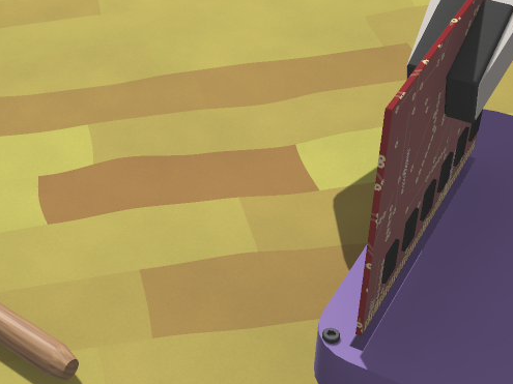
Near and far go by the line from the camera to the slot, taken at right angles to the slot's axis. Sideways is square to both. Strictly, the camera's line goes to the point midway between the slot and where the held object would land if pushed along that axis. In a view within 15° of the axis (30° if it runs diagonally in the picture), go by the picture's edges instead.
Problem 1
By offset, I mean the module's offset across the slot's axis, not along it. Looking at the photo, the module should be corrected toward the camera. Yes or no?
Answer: No
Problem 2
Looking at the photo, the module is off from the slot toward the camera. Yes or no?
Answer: Yes
